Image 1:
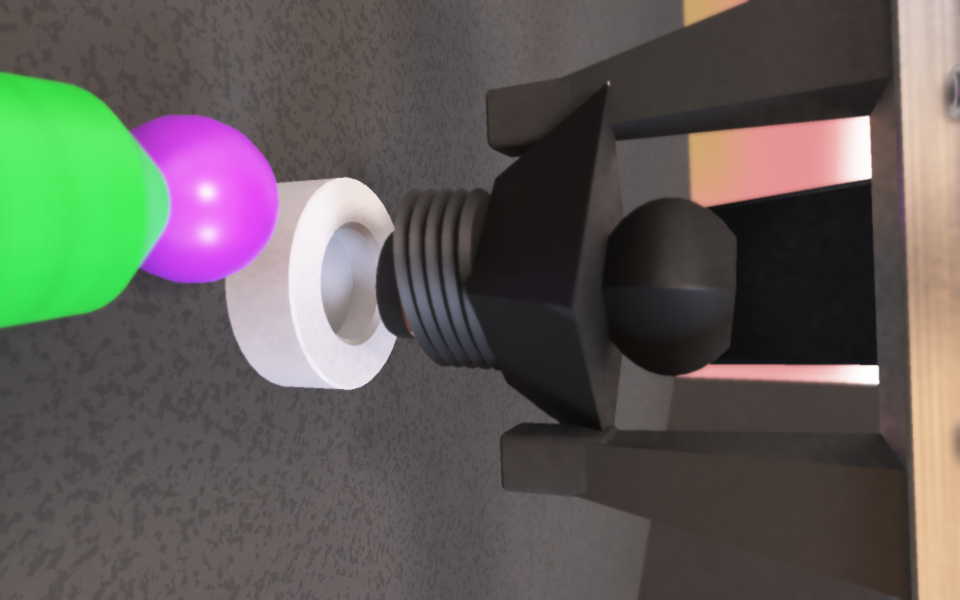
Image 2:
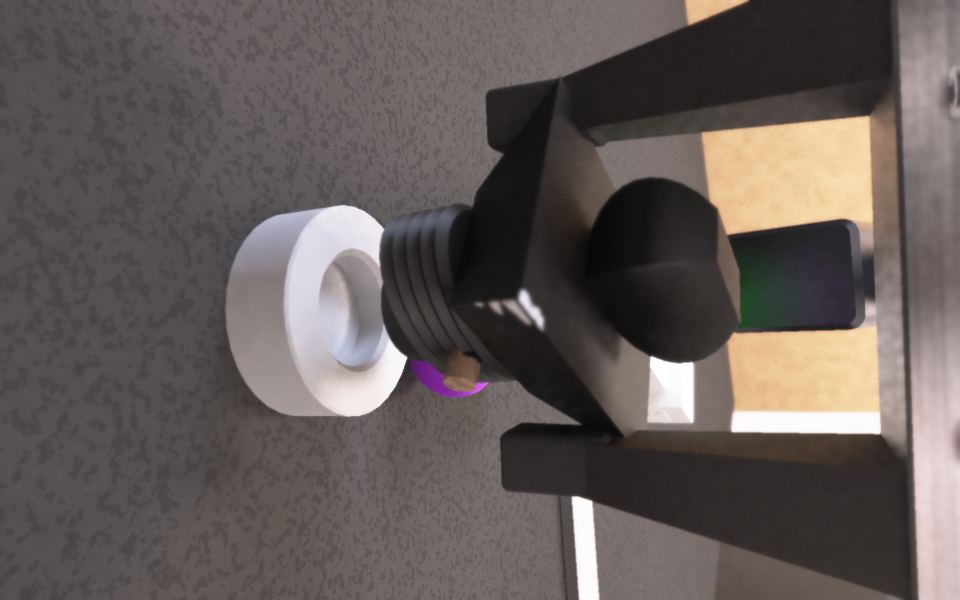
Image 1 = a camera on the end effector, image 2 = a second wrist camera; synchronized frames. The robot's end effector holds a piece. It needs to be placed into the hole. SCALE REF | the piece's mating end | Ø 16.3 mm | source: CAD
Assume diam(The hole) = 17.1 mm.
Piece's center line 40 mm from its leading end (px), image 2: [679, 273]
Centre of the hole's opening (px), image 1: [356, 283]
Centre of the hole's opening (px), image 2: [358, 310]
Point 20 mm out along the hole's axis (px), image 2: [474, 302]
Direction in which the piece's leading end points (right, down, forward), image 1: [-0.95, -0.04, 0.31]
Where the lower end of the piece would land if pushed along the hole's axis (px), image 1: [349, 282]
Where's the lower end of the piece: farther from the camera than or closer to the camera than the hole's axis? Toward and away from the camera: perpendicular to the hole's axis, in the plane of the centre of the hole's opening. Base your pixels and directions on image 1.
Closer
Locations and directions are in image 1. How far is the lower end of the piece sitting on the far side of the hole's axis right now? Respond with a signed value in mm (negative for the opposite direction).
-1.9
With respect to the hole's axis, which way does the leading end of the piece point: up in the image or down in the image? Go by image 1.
Up
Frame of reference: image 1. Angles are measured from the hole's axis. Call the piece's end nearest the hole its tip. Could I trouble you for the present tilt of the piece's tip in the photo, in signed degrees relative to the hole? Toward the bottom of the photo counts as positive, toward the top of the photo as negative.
-3°
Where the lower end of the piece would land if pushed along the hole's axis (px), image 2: [365, 310]
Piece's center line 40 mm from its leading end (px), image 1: [684, 292]
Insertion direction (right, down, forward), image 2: [-0.90, 0.06, 0.43]
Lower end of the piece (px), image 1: [399, 282]
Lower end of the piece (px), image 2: [412, 307]
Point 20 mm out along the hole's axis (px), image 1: [477, 282]
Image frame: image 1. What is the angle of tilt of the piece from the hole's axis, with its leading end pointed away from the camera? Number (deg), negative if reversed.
-3
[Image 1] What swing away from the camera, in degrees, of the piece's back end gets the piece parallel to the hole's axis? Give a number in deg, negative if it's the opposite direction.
-3
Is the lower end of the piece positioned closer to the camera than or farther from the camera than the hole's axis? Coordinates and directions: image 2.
Farther
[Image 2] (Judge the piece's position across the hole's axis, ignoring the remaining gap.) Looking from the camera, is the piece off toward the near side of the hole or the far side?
Far side
